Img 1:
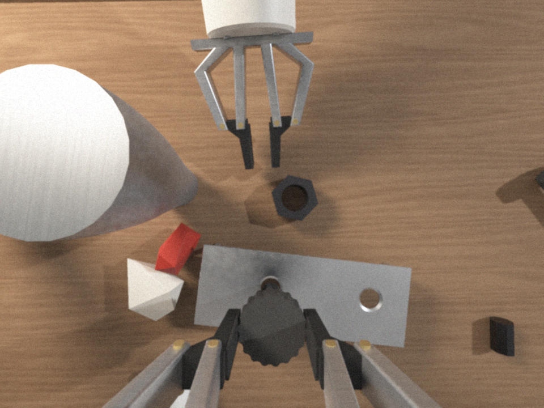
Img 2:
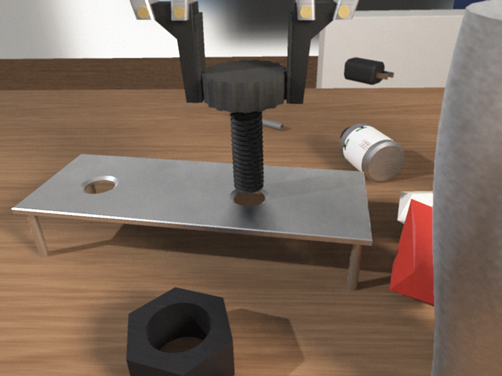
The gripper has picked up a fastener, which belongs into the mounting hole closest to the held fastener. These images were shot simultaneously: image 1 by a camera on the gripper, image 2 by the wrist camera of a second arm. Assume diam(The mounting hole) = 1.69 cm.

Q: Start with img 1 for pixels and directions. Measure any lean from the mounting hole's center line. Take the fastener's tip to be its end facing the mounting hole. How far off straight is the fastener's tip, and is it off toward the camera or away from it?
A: 2°, away from the camera
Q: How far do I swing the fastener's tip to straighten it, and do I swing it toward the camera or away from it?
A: 2°, toward the camera
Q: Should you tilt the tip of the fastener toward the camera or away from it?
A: toward
